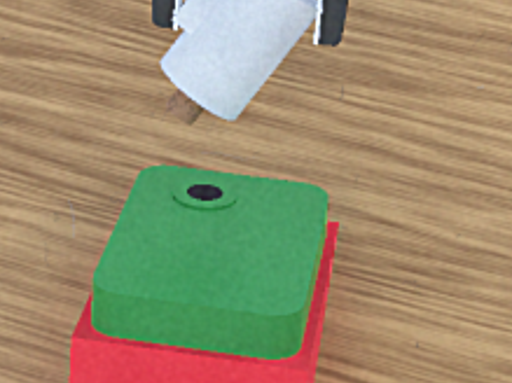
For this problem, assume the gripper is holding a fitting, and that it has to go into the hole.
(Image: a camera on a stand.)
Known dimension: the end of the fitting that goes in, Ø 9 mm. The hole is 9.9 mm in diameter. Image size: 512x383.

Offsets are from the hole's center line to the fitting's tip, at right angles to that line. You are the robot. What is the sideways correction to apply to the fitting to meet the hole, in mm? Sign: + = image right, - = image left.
+8.3 mm

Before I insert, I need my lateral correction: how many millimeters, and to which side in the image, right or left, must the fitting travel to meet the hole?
8.3 mm, right

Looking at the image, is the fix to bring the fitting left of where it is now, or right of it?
The fix is to bring it right.

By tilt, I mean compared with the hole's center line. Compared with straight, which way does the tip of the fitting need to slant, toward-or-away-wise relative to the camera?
Away from the camera

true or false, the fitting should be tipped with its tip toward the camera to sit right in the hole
false

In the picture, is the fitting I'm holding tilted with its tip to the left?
Yes
